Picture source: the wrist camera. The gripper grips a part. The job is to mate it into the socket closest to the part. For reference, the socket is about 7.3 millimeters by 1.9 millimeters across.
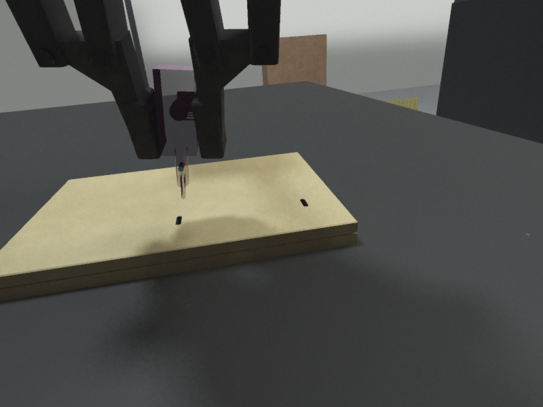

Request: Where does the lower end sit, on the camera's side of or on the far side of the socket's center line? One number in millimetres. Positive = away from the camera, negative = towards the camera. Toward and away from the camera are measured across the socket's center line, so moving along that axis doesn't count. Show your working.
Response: Lower end at [183, 195], socket at [178, 220]
Gap along the axis ≈ 12.0 mm
Pushed straight in, it lands at [189, 223]
Its miss has a component of 5.2 px towards the camera
Scale that way ≈ 1.15 px/mm
Offset = 5.2 / 1.15 = 4.5 mm
=> -4.5
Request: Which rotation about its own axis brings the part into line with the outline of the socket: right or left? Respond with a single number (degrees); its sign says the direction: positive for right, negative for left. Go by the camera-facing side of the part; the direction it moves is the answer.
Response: 1
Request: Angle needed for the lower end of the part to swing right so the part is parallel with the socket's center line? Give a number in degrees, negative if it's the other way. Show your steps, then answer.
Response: Lower end at [183, 195]
30 mm back along its center line: [178, 113]
If it were straight, that would be at [167, 113]
The difference has a component of 10.6 px right
At about 3.08 px/mm, that's 10.6 / 3.08 = 3.4 mm
Its top leans asin(3.4 / 30) = 7° that way, so its lower end points left
=> 7
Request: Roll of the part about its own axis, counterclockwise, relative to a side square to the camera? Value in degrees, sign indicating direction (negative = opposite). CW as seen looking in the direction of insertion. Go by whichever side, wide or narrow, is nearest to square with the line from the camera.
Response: -6
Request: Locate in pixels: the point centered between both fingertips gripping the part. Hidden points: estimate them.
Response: [183, 149]
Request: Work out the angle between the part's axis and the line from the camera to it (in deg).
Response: 65°
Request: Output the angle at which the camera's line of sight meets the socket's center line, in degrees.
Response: 64°
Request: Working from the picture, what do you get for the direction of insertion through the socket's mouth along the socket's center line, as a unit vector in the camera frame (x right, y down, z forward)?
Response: [0.07, 0.90, 0.44]
